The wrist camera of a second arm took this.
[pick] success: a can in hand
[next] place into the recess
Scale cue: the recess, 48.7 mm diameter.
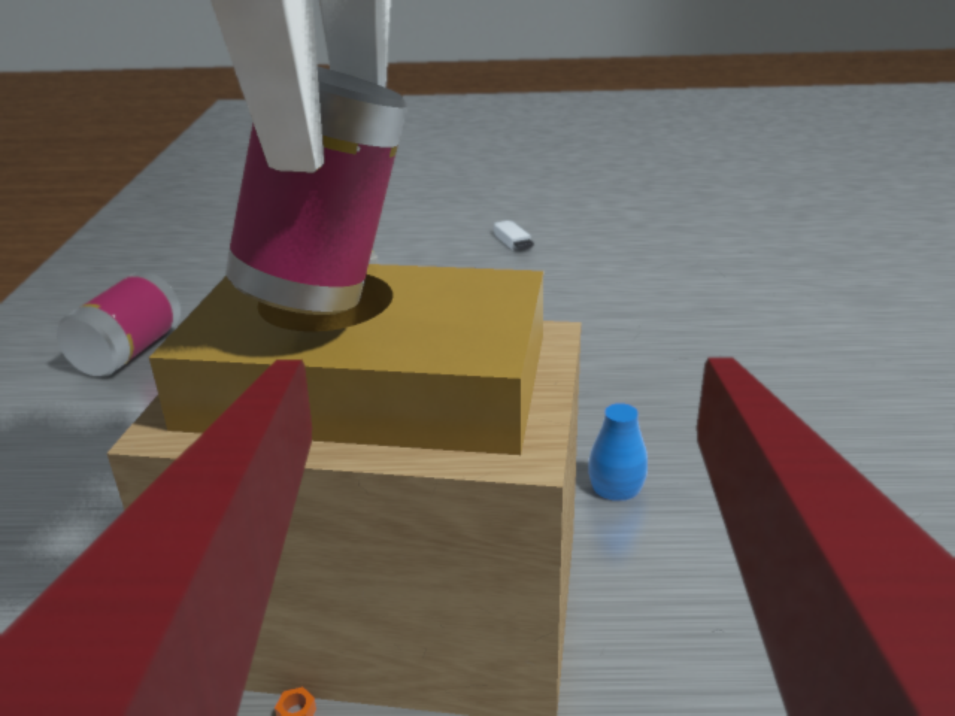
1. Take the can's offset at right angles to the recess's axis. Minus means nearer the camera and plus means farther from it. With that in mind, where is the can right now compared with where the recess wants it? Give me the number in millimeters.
-21.6 mm
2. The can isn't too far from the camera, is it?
No, it isn't.
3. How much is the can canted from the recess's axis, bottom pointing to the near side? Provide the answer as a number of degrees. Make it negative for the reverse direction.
5
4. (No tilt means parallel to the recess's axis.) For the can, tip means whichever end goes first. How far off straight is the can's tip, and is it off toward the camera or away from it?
5°, toward the camera
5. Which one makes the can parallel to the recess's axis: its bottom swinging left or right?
right
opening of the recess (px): (326, 299)
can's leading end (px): (292, 289)
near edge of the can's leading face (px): (296, 312)
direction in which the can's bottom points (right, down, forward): [-0.28, 0.89, 0.36]
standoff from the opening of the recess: 0.0155 m
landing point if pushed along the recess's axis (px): (299, 330)
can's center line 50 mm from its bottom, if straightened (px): (269, 139)
